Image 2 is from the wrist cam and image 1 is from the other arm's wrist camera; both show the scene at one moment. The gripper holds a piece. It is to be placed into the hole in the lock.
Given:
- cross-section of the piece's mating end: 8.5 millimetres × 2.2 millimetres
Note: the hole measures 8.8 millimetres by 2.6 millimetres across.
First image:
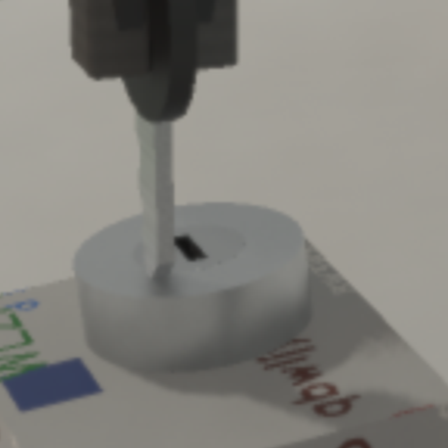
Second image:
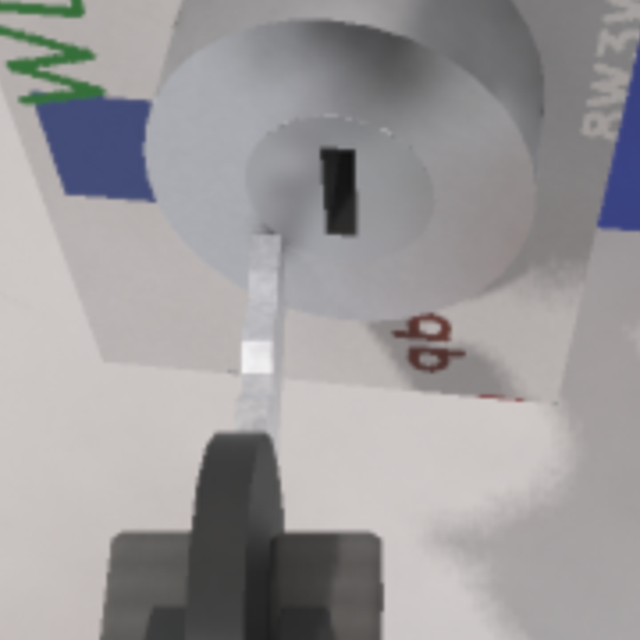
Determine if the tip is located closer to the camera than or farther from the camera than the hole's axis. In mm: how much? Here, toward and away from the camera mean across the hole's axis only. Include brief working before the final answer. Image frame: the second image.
The second image: tip at x=268, y=246, hole at x=339, y=193
The first image: tip at x=157, y=273, hole at x=188, y=248
Let g be the gap along the axis, d the offset away from the second image's camera, and s the offset to the right in the second image
s ≈ -4.6 mm
In the second image it looks 5.1 mm out along the axis: 0.72 g + 0.69 d + 0.02 s = 5.1
In the first image it looks -2.6 mm out along the axis: 0.92 g - 0.39 d + 0.02 s = -2.6
Solving: g = 0.3 mm, d = 7.2 mm
Final answer: 7.2 mm farther

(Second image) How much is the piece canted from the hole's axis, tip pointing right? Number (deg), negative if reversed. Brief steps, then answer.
Tip at x=268, y=246
30 mm back along its center line: x=249, y=580
If it were straight, that would be at x=200, y=576
The difference has a component of 48.4 px right
At about 14.5 px/mm, that's 48.4 / 14.5 = 3.3 mm
Its rear end leans asin(3.3 / 30) = 6° that way, so its tip points left
Final answer: -6

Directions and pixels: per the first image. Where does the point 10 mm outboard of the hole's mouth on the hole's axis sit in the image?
x=178, y=175

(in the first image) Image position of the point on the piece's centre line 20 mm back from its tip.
x=153, y=120

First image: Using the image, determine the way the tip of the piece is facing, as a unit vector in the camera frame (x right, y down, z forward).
[-0.02, 0.89, 0.45]

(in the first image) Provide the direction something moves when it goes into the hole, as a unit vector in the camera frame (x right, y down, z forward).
[0.09, 0.87, 0.48]

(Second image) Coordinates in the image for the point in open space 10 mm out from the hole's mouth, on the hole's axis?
x=321, y=297

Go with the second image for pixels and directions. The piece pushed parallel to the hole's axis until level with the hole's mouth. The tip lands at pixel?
x=269, y=243

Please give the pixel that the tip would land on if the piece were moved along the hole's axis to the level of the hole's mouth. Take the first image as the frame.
x=157, y=275
